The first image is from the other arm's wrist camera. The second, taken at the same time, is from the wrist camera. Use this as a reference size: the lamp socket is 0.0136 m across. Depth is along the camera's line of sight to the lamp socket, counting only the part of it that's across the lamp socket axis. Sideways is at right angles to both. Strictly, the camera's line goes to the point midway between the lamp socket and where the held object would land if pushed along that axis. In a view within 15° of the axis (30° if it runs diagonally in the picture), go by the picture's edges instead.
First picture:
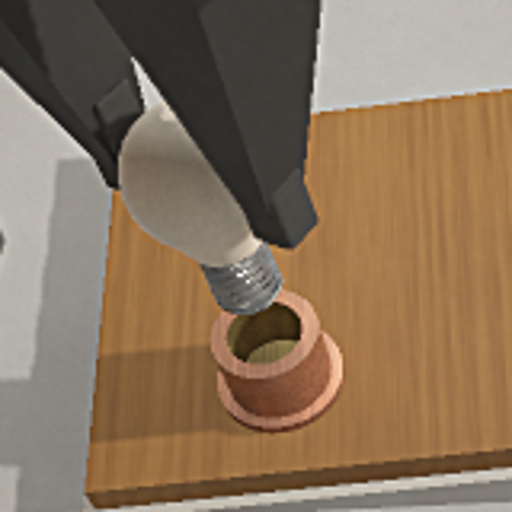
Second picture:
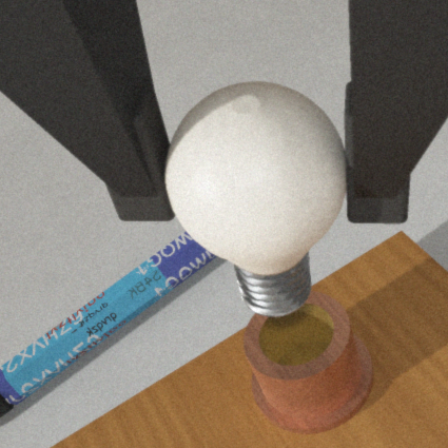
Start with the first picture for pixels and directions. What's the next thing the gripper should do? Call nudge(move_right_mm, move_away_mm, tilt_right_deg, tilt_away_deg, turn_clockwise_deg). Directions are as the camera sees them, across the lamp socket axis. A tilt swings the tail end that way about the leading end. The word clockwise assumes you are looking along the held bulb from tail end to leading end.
nudge(-0.3, 0.5, 2, -9, 0)
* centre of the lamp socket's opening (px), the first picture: (264, 332)
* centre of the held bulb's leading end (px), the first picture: (250, 291)
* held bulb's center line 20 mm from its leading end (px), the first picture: (211, 204)
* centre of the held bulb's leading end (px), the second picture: (276, 288)
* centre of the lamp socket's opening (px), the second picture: (296, 333)
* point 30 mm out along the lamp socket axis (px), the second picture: (251, 213)
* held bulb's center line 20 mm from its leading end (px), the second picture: (262, 207)
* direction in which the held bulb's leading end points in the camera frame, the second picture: [0.08, 0.61, 0.79]
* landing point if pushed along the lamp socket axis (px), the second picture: (293, 333)
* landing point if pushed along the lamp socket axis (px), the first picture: (266, 334)
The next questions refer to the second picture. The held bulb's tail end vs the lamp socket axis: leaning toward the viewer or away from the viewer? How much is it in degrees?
toward, 7 degrees
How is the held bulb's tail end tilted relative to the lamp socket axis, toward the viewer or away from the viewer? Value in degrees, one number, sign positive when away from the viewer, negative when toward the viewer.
-7
